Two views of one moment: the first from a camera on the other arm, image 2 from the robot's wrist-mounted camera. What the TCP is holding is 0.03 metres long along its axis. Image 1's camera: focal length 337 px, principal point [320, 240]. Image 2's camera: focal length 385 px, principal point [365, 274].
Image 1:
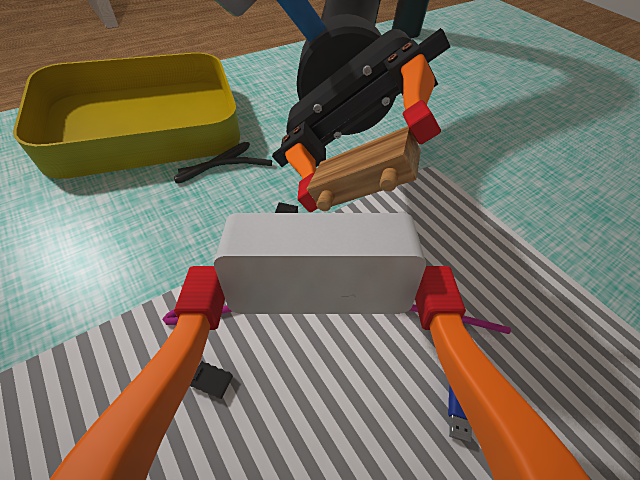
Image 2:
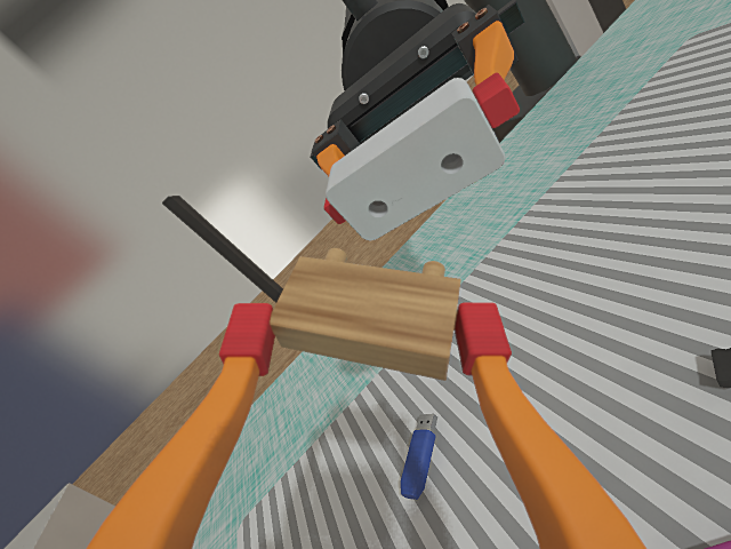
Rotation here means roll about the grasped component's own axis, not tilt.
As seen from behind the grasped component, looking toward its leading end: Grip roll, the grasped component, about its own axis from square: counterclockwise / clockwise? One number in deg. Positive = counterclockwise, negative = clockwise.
6
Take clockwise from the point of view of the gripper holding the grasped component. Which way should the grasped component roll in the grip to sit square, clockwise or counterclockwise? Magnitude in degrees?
Clockwise, 6°
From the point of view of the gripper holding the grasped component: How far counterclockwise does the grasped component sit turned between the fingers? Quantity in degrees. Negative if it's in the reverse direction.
6
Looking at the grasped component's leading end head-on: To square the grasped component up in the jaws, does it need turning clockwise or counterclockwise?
Counterclockwise
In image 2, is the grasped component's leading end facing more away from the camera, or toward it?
Away
